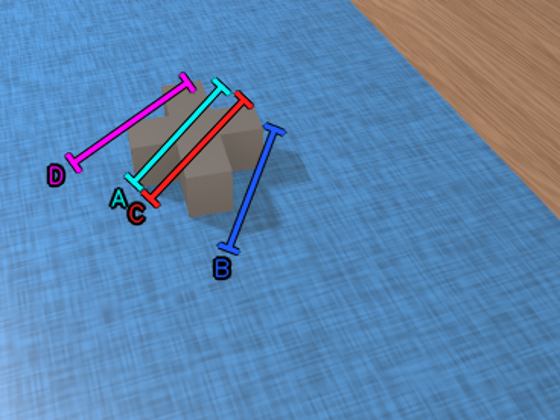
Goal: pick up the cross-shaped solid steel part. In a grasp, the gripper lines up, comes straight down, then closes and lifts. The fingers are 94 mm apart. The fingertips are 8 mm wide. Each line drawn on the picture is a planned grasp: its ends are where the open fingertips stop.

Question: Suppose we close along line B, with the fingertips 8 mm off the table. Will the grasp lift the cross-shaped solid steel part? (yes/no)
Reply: no
